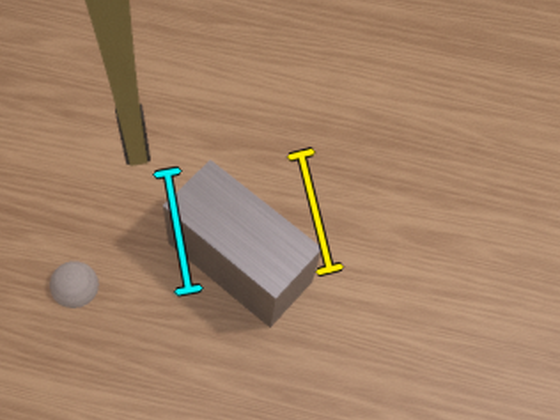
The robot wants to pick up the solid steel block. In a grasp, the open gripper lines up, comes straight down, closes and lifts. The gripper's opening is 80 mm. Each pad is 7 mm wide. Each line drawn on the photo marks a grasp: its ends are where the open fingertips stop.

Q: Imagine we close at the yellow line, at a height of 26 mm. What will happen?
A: The fingers miss it, and close on air.
